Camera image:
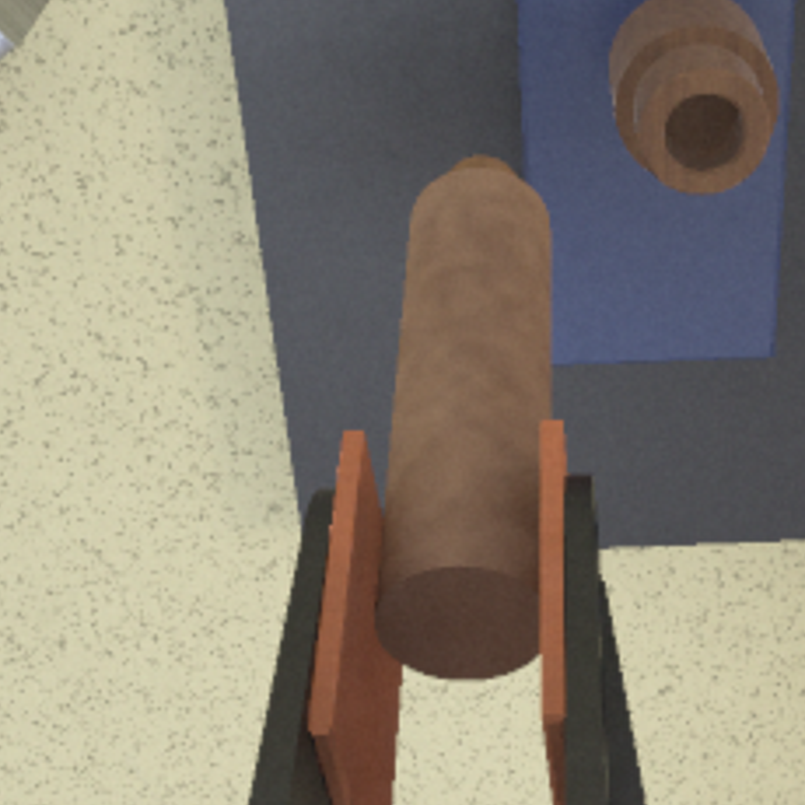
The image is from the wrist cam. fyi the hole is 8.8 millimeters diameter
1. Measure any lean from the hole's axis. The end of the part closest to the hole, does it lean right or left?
It leans right.
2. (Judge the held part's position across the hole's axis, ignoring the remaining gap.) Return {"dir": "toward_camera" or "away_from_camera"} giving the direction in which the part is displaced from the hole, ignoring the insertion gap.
{"dir": "toward_camera"}
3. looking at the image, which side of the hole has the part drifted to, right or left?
left
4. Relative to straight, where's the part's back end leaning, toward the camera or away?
It's leaning away from the camera.
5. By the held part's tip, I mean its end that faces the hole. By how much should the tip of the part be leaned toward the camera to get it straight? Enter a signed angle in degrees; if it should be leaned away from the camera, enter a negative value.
-10°
